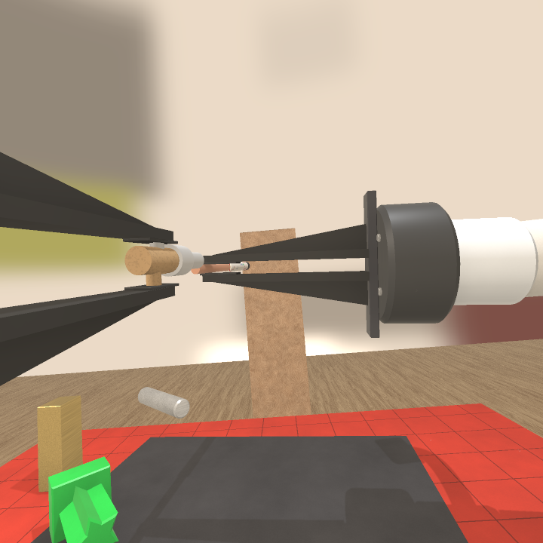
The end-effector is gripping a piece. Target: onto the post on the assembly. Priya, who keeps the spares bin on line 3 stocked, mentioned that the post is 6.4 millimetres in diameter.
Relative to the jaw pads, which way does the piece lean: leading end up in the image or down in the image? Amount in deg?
0°
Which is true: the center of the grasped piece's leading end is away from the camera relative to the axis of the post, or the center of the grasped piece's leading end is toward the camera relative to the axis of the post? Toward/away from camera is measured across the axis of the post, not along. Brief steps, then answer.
Leading end at (196, 260), post at (195, 269)
Gap along the axis ≈ 8.5 mm
Pushed straight on, it lands at (201, 260)
Its miss has a component of 7.0 px toward the camera
Scale that way ≈ 1.39 px/mm
Offset = 7.0 / 1.39 = 5.0 mm
So: Toward
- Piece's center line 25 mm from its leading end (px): (178, 260)
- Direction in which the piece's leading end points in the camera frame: [0.19, -0.02, 0.98]
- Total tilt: 0°
